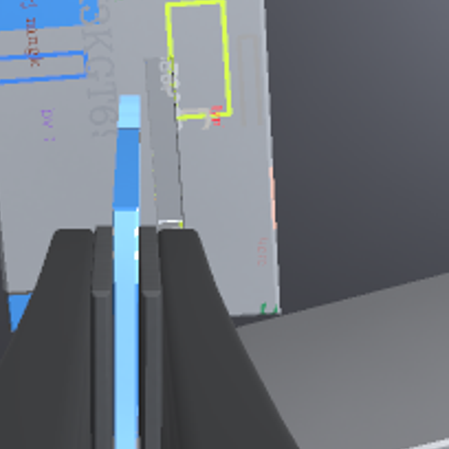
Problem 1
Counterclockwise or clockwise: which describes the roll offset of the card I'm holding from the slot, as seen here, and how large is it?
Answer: Clockwise, 4°.

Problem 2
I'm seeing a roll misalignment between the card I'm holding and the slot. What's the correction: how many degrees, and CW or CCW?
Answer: 4° CCW

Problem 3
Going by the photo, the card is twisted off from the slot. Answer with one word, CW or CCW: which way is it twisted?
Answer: CW

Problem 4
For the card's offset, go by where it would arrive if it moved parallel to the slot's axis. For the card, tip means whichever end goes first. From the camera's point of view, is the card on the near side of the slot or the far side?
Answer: The far side.

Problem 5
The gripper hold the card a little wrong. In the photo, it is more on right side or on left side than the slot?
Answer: Left side

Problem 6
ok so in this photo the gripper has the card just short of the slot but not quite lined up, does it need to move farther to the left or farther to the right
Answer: farther to the right

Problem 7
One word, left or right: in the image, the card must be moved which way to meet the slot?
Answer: right
